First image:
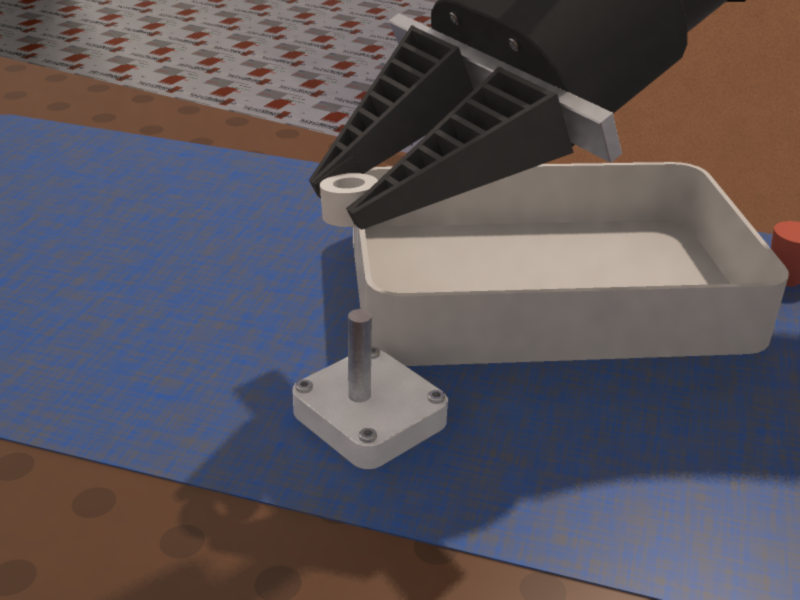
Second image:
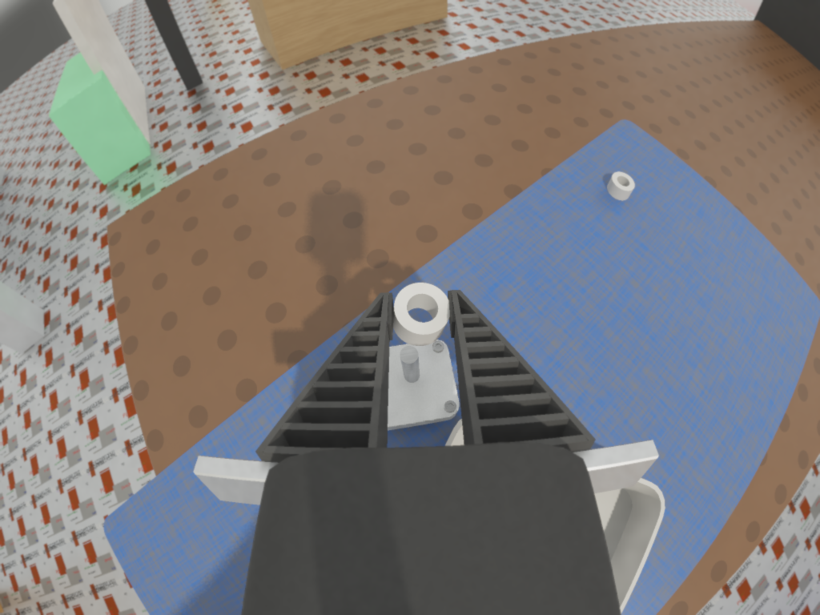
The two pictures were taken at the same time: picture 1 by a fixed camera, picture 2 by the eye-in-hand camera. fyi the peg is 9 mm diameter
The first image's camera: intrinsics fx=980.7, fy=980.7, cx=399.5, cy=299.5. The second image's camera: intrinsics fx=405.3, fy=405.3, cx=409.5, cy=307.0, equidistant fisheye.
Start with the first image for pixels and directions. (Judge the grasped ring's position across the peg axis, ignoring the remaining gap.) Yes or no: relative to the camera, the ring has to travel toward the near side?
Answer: Yes
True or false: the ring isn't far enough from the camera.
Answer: False
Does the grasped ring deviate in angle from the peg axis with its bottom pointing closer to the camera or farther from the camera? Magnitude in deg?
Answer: closer, 7°
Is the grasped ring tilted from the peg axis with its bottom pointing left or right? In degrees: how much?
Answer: right, 4°
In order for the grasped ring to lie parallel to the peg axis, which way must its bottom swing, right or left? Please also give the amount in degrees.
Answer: left, 4°
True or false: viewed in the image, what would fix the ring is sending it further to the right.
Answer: True
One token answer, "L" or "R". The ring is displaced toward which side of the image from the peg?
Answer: L
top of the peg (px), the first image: [360, 315]
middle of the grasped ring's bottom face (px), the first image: [351, 216]
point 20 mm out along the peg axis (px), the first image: [360, 270]
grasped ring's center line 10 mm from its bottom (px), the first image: [349, 190]
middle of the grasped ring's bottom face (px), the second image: [418, 321]
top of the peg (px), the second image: [409, 354]
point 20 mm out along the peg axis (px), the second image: [407, 340]
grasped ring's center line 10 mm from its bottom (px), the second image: [421, 310]
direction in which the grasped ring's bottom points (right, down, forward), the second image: [-0.10, 0.41, 0.91]
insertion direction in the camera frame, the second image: [0.04, 0.42, 0.91]
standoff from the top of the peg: 39.8 mm
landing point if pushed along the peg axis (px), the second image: [420, 353]
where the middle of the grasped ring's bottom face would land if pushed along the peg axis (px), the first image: [351, 309]
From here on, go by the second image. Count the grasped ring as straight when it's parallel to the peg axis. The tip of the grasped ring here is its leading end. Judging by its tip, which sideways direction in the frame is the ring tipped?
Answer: Left
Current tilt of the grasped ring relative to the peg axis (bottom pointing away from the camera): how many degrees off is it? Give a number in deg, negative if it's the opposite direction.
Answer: 1
